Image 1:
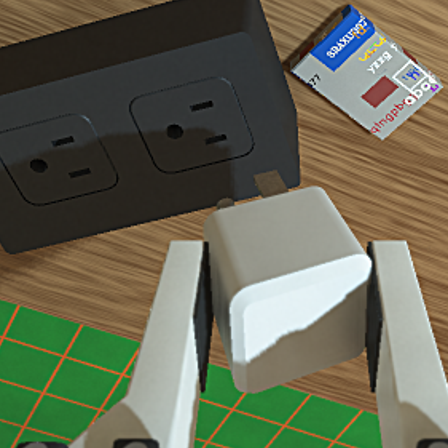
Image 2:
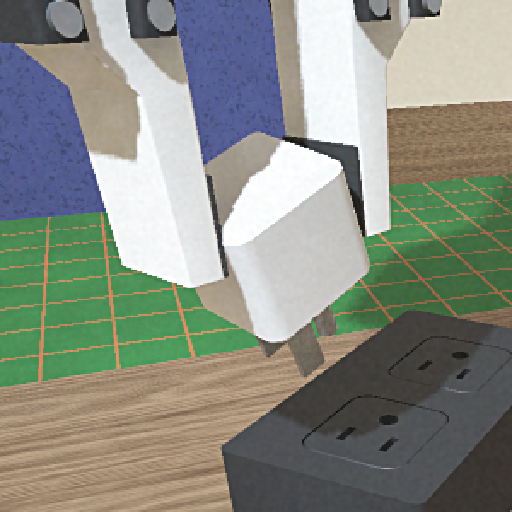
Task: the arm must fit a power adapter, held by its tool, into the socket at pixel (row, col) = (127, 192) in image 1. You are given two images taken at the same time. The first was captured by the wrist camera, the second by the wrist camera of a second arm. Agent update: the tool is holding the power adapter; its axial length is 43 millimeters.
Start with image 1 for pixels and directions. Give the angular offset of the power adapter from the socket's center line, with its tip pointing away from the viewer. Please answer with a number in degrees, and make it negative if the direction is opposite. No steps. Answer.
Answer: +8.0
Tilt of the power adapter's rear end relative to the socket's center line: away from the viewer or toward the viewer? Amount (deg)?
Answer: Toward, 8.0°
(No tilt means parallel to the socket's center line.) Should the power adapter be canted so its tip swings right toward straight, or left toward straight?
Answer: Right
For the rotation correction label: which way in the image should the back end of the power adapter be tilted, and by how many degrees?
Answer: Left, 17.9°
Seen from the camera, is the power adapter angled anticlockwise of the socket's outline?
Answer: No
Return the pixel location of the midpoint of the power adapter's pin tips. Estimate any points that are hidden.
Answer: [246, 199]
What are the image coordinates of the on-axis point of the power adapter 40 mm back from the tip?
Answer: [302, 320]
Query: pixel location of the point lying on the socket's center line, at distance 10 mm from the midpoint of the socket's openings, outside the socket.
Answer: [188, 148]
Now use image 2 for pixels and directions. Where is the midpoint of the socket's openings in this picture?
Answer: [377, 429]
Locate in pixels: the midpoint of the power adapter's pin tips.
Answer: [310, 346]
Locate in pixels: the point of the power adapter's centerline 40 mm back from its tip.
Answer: [250, 191]
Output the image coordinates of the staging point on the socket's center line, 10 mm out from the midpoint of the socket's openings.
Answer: [375, 395]
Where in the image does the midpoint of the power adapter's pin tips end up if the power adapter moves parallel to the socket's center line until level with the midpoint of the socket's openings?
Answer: [323, 454]
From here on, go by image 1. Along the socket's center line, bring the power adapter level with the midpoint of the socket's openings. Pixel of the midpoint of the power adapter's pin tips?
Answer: [250, 130]
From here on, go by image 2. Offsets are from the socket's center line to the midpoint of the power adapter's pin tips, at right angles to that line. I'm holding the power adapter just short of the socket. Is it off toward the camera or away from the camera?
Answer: It's off toward the camera.
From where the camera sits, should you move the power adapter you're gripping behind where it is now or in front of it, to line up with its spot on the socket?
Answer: Behind
